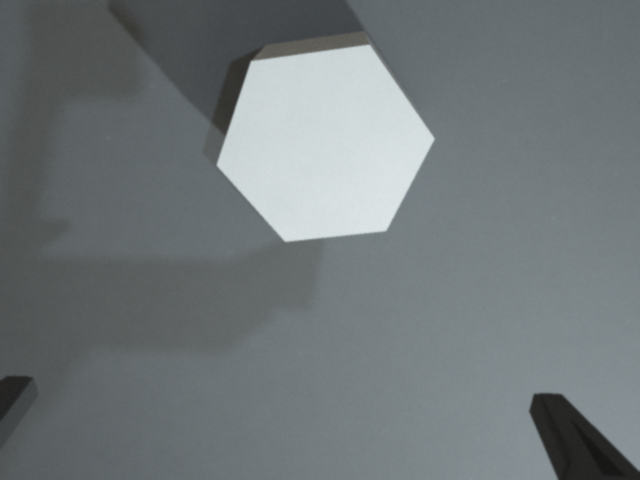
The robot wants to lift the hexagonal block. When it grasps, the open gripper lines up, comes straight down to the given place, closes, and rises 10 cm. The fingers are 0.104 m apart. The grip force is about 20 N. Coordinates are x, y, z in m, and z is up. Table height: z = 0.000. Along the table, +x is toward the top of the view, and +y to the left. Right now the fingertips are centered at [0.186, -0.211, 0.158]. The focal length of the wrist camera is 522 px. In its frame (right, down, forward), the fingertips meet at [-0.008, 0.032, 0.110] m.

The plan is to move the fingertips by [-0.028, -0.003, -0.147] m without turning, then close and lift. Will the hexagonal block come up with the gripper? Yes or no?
No

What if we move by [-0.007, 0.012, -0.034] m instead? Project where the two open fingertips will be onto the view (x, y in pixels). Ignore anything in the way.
[63, 315] and [441, 327]

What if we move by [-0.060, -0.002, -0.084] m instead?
[184, 349] and [441, 357]

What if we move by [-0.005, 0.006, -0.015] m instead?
[47, 355] and [479, 368]

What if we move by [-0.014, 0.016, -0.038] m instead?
[62, 327] and [422, 338]

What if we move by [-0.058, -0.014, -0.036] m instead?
[180, 442] and [502, 454]

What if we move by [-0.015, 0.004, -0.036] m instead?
[101, 336] and [465, 347]

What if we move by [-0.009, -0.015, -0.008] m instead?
[129, 390] and [578, 404]
